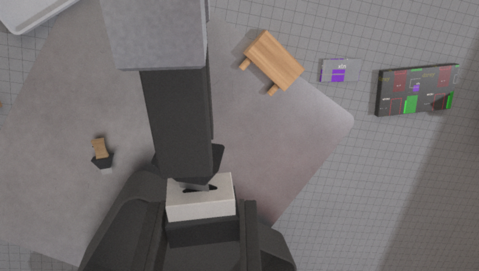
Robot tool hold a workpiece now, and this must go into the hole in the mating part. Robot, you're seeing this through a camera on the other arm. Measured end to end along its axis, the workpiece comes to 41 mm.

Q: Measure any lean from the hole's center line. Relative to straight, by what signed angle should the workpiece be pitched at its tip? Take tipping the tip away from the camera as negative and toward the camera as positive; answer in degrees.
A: +11°

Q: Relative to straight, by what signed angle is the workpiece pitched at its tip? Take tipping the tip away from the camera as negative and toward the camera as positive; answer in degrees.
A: -11°

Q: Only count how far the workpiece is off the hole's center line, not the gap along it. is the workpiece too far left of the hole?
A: yes

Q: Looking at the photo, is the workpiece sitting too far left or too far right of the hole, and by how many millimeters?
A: Too far left, 2 mm

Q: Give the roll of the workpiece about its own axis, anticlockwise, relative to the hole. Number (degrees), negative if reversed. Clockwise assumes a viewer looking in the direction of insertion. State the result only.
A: -17
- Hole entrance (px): [199, 188]
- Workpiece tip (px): [195, 187]
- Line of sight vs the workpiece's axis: 34°
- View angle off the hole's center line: 45°
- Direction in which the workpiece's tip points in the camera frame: [0.00, 0.67, 0.74]
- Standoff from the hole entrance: 1 mm
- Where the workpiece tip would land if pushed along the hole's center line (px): [195, 188]
